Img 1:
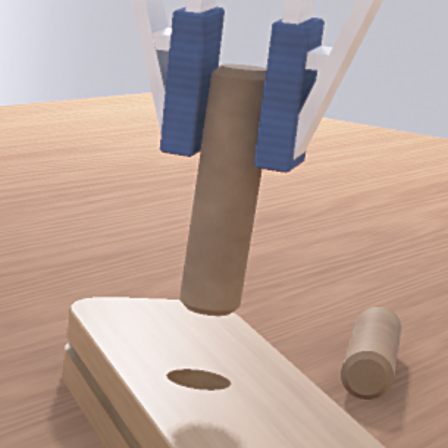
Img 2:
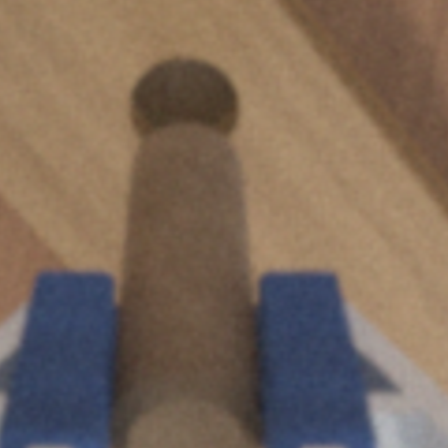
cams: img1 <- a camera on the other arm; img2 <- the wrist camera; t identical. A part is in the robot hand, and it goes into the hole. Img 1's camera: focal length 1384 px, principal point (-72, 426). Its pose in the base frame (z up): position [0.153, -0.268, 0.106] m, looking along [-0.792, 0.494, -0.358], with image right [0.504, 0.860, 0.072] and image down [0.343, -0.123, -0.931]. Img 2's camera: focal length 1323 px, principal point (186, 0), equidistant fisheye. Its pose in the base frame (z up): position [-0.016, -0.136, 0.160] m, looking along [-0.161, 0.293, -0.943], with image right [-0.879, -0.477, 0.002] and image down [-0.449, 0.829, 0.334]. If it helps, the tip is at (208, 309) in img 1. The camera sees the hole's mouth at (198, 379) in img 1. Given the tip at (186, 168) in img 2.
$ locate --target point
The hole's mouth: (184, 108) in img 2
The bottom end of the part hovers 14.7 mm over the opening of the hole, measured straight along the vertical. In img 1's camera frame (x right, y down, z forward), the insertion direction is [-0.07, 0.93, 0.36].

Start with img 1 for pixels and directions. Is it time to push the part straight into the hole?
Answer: Yes. It's lined up and straight, so push it straight in.
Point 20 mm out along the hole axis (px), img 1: (212, 284)
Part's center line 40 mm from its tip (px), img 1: (239, 108)
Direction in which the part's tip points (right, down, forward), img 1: [-0.07, 0.93, 0.36]
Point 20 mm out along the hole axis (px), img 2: (184, 187)
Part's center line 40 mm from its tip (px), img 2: (186, 388)
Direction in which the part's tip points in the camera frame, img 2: [0.00, -0.34, 0.94]
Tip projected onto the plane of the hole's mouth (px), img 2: (186, 112)
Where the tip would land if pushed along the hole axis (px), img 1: (198, 378)
